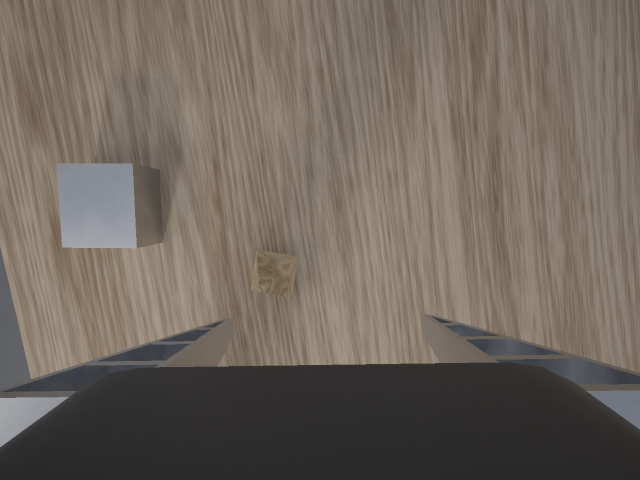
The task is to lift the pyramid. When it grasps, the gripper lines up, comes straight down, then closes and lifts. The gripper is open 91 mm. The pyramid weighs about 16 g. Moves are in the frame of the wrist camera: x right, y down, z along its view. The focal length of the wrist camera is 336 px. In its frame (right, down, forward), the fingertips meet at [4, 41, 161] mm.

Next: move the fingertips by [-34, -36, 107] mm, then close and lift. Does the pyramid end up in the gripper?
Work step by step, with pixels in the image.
Open fingertips: [225, 248] and [338, 245]
Their height above the table: 15 mm
Way in: clear.
Between the pads: nothing. They close 4 mm to the side of it.
Answer: No

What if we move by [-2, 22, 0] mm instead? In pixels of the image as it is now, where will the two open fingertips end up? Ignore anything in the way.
[229, 372] and [418, 369]

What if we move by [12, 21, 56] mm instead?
[273, 337] and [414, 335]
